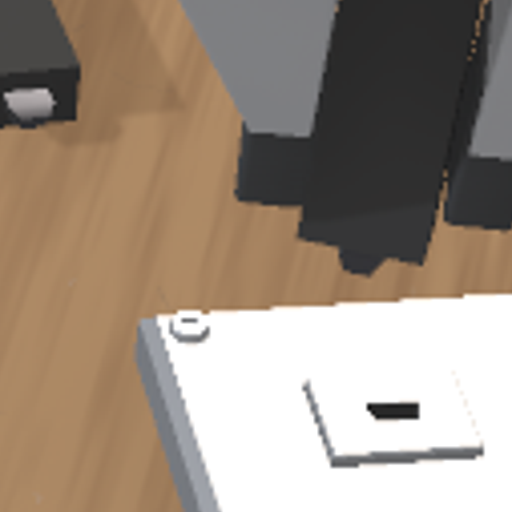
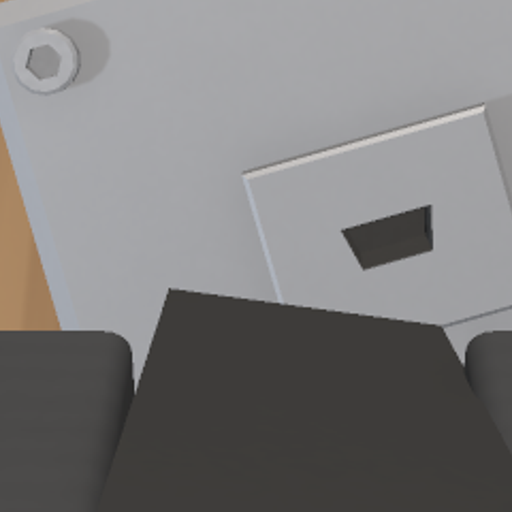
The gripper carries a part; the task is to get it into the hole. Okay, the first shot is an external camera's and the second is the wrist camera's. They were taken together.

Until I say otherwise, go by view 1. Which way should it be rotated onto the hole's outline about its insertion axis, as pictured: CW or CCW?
CCW

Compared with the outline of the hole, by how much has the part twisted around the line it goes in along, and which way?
Clockwise, 24°.

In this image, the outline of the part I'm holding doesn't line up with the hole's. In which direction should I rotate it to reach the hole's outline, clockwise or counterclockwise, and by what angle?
Counterclockwise, 24°.

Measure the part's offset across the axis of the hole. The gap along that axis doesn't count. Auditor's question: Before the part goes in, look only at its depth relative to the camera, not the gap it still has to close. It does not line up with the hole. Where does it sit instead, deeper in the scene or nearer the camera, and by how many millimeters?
Nearer the camera, 3.2 mm

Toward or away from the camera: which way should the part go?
Away from the camera

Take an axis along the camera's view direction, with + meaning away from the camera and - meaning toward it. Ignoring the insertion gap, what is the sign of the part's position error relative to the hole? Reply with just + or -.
-

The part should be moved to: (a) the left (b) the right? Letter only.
b

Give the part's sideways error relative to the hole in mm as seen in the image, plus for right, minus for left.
-7.6 mm

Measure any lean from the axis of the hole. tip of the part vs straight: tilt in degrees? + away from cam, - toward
-2°
